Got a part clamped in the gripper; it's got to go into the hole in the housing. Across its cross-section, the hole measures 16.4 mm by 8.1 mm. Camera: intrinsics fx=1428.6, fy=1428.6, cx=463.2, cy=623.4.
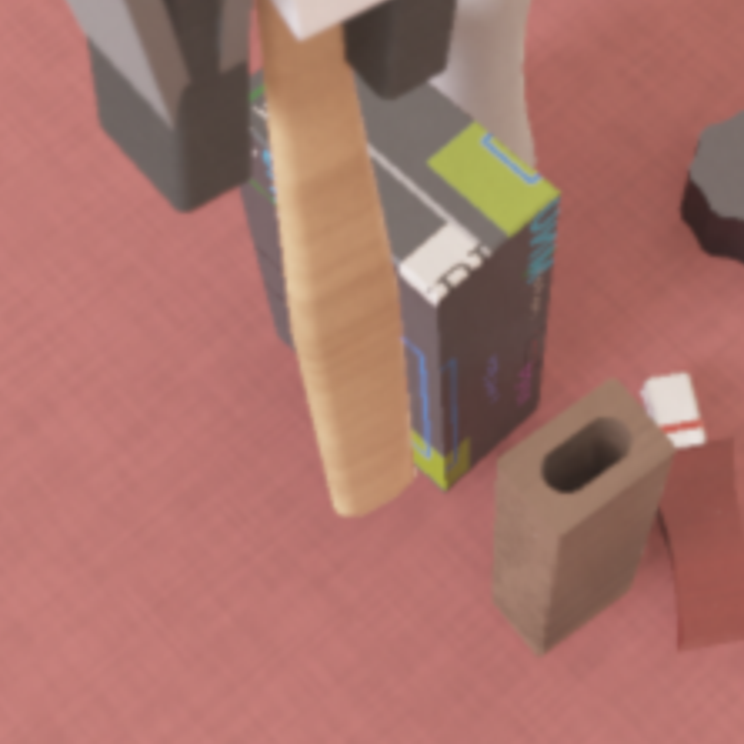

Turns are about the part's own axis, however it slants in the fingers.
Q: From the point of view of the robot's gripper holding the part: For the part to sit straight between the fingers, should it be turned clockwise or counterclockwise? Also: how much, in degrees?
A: 9 degrees counterclockwise
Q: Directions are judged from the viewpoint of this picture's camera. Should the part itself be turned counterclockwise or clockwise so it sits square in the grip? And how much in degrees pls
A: 9 degrees counterclockwise
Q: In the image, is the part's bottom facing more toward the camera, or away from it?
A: away
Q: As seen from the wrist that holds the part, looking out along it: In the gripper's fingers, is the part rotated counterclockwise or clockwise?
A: clockwise
